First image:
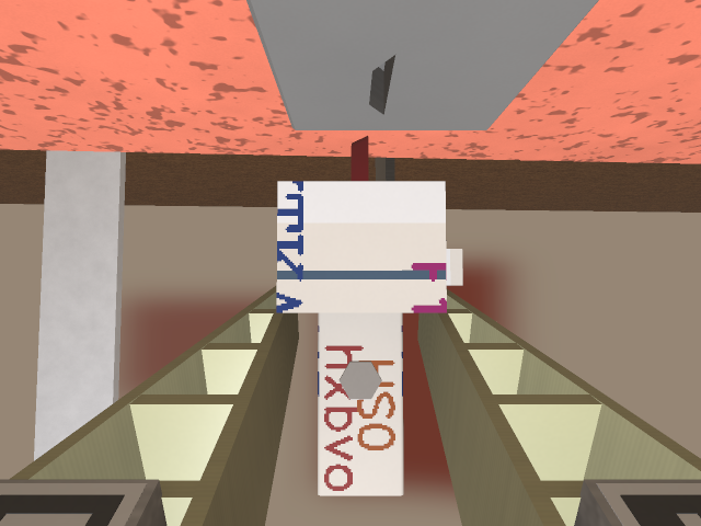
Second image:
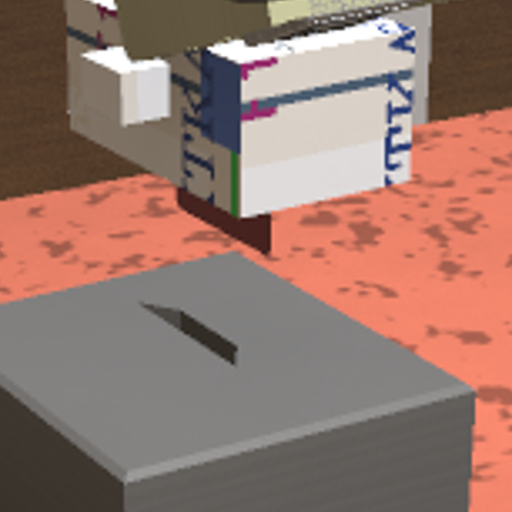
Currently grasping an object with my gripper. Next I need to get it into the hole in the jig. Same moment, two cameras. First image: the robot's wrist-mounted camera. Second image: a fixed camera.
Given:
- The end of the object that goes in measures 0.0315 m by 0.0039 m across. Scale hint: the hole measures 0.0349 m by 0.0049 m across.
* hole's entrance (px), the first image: [379, 89]
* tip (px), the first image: [358, 154]
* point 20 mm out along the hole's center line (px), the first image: [380, 163]
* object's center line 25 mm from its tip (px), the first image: [358, 251]
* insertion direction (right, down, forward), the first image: [0.00, -1.00, 0.06]
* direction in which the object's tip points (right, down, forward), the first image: [0.00, -1.00, 0.05]
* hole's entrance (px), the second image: [196, 330]
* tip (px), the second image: [231, 229]
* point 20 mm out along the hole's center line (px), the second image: [196, 224]
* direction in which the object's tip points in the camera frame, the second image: [0.06, 0.89, 0.45]
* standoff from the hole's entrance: 18.5 mm
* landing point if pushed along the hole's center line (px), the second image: [230, 328]
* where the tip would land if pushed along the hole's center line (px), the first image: [358, 85]
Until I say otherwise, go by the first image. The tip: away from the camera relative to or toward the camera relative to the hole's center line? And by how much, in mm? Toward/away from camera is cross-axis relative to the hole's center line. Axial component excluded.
2.6 mm toward
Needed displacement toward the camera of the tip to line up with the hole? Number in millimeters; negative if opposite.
-2.6
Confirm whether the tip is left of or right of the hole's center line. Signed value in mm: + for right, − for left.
-5.6
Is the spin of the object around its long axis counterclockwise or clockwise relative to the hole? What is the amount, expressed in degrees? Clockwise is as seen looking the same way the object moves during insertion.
0 degrees
